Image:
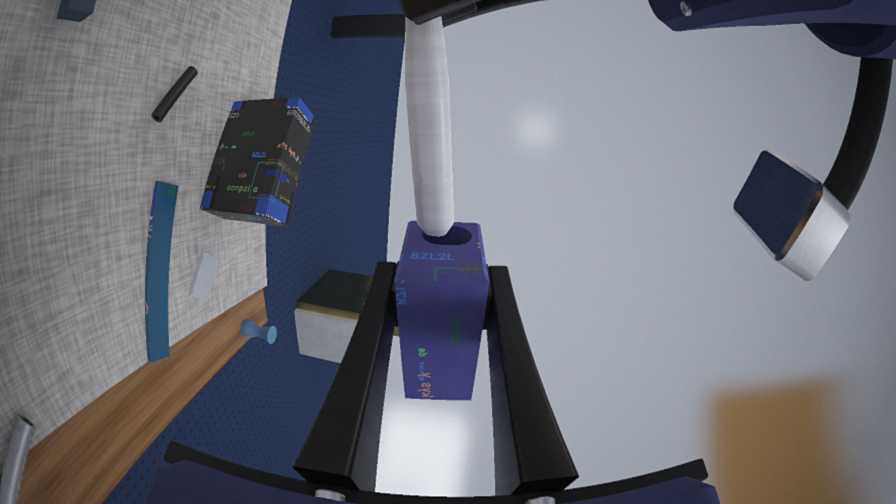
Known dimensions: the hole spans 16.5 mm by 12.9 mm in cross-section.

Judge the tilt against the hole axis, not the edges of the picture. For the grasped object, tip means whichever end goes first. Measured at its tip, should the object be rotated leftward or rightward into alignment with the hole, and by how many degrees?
Leftward, 4°
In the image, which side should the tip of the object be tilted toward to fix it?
Left
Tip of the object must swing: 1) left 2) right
1
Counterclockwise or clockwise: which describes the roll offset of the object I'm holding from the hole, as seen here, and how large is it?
Clockwise, 14°.
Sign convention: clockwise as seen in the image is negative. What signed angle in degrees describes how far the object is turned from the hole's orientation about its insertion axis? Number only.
-14
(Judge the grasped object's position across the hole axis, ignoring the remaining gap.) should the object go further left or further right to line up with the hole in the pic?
further right
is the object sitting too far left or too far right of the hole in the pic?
too far left
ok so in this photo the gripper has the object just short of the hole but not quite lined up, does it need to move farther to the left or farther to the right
farther to the right
